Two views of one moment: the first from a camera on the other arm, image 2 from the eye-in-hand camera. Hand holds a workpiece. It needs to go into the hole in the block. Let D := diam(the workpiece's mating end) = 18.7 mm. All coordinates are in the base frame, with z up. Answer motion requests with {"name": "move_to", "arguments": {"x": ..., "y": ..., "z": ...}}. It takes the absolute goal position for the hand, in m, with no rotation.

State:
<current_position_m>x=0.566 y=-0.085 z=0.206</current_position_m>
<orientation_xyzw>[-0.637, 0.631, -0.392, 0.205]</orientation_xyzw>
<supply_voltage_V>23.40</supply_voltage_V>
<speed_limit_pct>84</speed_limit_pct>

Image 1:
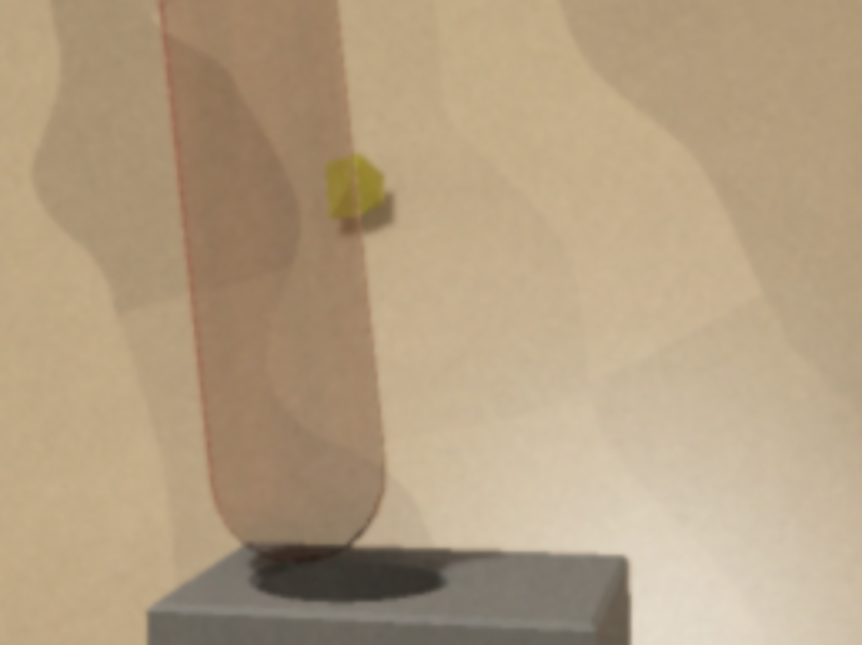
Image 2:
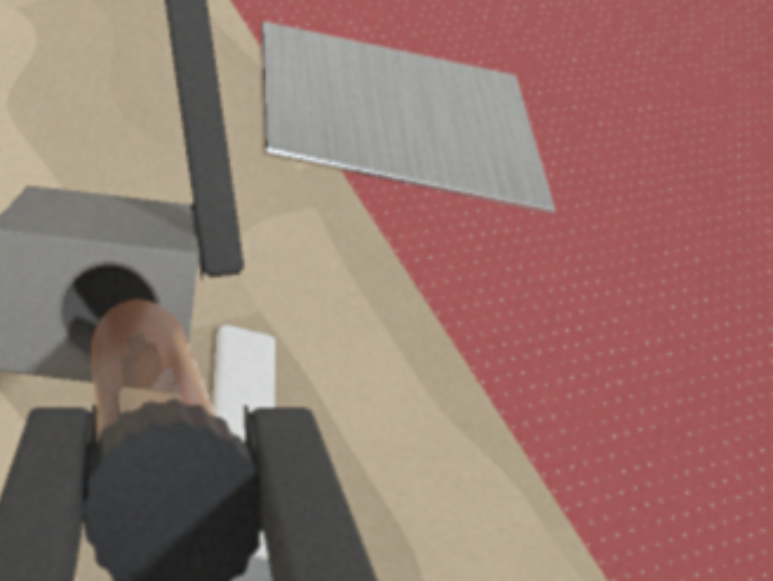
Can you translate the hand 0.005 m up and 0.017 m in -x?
{"name": "move_to", "arguments": {"x": 0.549, "y": -0.085, "z": 0.211}}
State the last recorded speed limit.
84%
